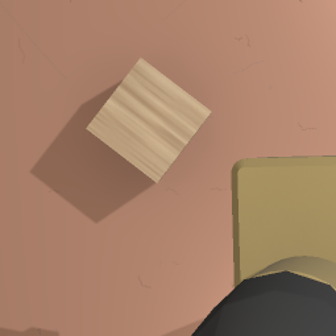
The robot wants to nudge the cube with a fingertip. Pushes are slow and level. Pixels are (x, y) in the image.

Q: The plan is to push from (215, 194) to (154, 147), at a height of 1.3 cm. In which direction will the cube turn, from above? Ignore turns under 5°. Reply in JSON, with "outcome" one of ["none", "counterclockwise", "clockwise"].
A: {"outcome": "clockwise"}

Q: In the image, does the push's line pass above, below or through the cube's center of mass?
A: Below it

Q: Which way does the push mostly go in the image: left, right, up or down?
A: left
